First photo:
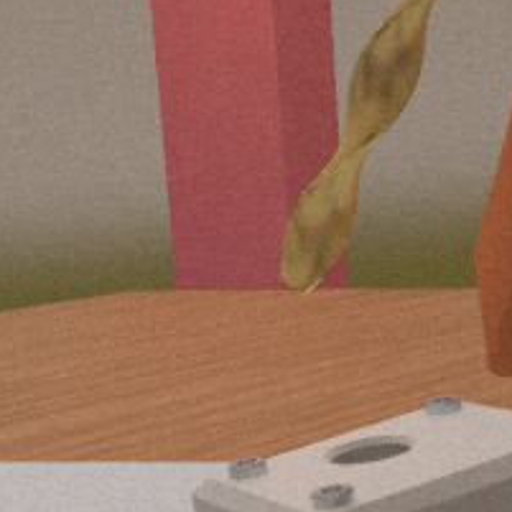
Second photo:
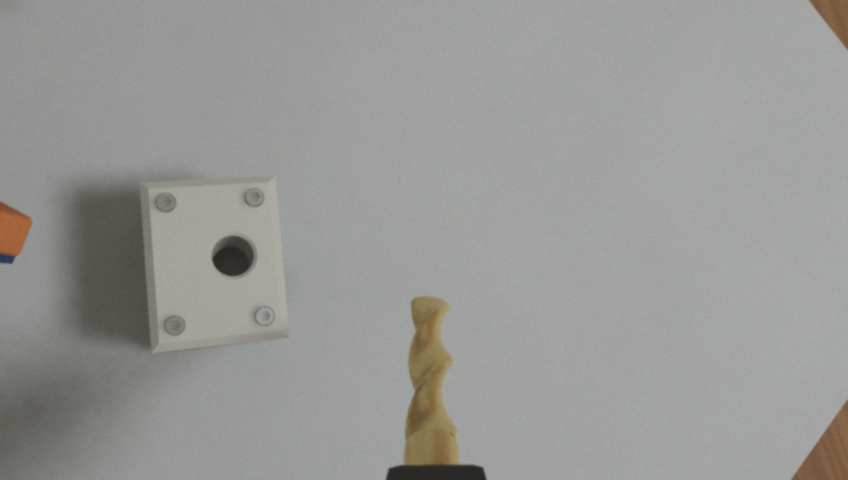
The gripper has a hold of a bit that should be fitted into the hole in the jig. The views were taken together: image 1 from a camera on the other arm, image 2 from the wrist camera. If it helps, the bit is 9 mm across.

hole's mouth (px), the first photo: (369, 449)
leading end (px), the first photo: (294, 283)
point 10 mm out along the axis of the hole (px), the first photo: (355, 366)
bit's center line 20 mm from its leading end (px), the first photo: (351, 153)
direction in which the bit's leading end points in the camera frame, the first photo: [-0.38, 0.87, 0.32]
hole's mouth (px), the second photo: (232, 255)
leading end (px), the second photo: (430, 304)
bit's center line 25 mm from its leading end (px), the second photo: (431, 363)
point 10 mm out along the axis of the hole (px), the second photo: (234, 250)
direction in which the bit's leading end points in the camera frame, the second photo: [0.00, -0.38, 0.93]
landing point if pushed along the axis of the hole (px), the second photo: (414, 307)
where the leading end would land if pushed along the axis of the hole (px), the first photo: (312, 380)
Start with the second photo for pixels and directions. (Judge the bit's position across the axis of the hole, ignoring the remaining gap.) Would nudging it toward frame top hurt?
No
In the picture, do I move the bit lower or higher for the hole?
Move it higher in the picture.
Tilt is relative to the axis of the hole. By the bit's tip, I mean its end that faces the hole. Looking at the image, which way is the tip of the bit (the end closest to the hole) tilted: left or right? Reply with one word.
right
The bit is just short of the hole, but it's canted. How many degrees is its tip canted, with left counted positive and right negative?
-14°
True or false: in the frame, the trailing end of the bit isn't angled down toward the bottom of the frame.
False
